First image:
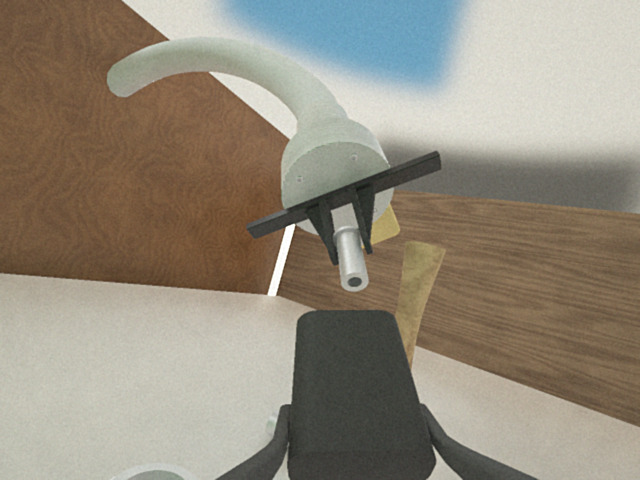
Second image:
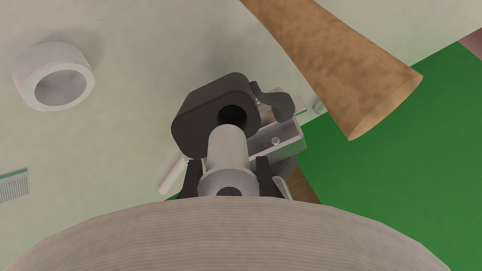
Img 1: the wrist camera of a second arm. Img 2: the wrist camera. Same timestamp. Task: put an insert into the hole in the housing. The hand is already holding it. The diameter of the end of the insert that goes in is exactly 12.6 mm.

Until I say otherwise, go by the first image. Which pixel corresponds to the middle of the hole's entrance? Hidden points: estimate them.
(365, 327)
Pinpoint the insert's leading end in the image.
(354, 282)
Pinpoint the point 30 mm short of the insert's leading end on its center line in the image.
(348, 241)
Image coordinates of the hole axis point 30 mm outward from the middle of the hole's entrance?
(356, 277)
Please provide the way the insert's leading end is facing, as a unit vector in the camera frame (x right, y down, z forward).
[0.03, 0.63, -0.78]
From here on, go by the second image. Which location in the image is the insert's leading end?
(227, 141)
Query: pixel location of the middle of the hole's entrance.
(232, 119)
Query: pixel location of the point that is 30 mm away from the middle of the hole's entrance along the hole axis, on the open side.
(231, 146)
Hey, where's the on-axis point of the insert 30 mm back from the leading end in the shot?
(228, 192)
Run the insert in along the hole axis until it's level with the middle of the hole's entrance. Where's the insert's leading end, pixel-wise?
(228, 117)
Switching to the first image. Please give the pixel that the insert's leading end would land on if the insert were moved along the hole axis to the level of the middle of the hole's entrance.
(362, 330)
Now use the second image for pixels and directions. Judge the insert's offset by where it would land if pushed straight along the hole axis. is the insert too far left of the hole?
yes
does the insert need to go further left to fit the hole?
no
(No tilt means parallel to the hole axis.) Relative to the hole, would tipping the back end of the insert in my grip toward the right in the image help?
No
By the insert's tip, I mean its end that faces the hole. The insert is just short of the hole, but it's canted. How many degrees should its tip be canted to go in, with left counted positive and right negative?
-2°
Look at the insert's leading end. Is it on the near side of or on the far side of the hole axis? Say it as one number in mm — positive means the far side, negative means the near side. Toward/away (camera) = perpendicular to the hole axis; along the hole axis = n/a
-1.0
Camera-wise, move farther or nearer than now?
Farther
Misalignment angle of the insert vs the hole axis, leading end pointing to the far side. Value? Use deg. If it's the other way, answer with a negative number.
-5
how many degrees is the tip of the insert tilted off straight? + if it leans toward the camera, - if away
+5°
